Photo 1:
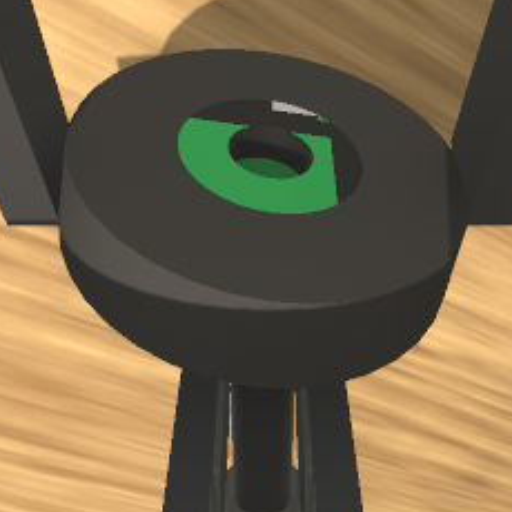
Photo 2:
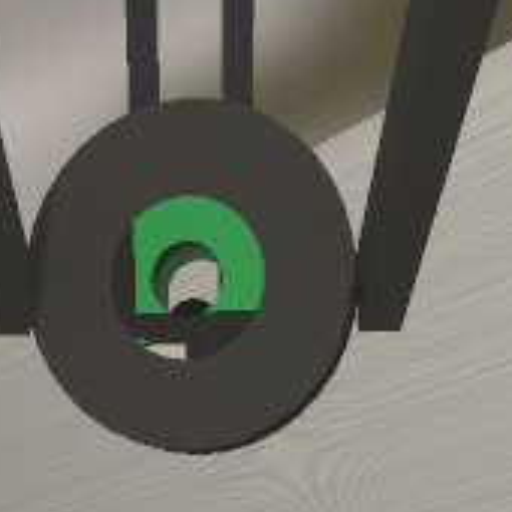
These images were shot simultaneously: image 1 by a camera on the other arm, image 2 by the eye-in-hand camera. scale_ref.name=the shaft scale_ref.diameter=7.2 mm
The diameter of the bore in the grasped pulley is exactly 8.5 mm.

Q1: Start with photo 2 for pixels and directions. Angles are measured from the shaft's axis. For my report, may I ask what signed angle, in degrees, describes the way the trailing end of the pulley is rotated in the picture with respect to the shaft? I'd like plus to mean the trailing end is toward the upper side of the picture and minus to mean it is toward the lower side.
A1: +5°

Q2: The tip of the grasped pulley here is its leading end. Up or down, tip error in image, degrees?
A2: Down 5°

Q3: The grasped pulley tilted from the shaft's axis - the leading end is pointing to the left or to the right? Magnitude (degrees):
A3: 9 deg right

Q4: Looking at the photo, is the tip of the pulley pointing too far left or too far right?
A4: It's pointing too far right.

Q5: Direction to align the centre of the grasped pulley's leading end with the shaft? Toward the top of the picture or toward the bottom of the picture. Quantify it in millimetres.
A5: 3 mm down

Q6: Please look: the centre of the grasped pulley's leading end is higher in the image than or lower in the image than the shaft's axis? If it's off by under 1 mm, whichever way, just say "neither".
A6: Higher
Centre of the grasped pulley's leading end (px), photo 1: (254, 232)
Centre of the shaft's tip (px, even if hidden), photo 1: (262, 255)
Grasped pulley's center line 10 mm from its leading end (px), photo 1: (270, 152)
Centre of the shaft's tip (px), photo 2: (194, 327)
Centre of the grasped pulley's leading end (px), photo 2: (200, 295)
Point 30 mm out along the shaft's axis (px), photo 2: (193, 303)
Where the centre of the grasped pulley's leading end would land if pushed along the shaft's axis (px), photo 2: (200, 300)
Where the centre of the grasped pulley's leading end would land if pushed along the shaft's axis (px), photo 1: (254, 274)
